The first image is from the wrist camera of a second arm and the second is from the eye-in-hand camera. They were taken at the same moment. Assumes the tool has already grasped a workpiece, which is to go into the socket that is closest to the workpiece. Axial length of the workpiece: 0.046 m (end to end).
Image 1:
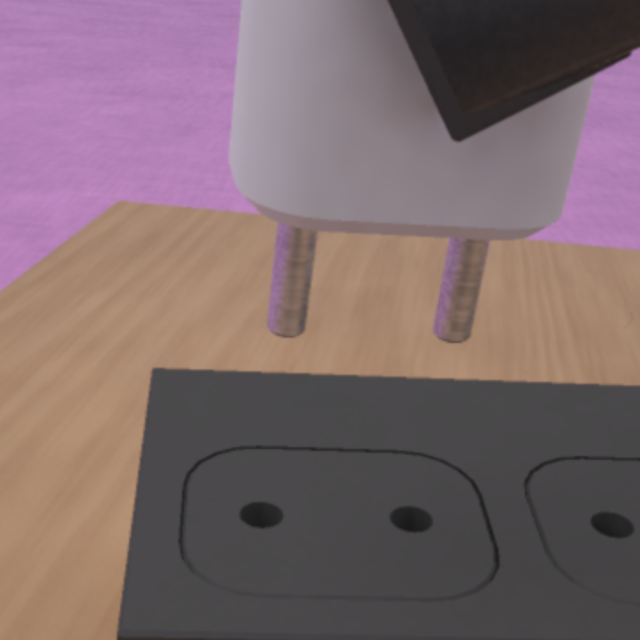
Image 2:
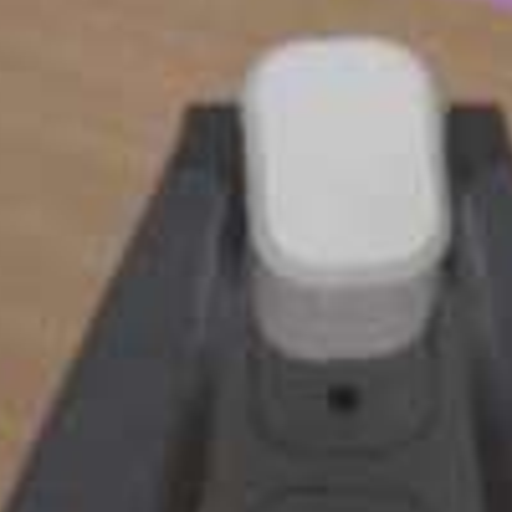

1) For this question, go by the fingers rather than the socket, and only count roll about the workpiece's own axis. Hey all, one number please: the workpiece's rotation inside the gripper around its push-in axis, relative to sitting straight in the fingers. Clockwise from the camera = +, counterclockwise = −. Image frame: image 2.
-5.4°

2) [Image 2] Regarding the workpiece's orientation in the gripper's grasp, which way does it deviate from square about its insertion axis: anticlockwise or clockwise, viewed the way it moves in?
Anticlockwise

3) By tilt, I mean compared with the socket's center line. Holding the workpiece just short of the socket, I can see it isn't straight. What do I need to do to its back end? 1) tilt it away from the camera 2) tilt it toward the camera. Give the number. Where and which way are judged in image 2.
1

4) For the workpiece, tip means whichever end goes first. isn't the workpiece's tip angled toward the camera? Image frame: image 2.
no

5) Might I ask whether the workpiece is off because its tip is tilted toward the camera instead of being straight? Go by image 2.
No

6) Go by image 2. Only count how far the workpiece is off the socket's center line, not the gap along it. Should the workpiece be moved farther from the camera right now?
Yes

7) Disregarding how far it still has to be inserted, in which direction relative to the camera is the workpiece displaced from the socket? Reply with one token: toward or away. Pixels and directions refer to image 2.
toward

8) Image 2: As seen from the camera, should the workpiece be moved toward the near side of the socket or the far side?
far

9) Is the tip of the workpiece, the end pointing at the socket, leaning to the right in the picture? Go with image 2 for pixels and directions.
No

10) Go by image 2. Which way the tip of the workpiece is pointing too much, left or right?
It points too much to the left.

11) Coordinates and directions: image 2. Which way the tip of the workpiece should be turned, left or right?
It should be turned to the right.

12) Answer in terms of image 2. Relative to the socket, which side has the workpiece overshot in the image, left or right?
Left

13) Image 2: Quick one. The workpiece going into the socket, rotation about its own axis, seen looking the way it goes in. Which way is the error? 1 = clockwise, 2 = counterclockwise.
2
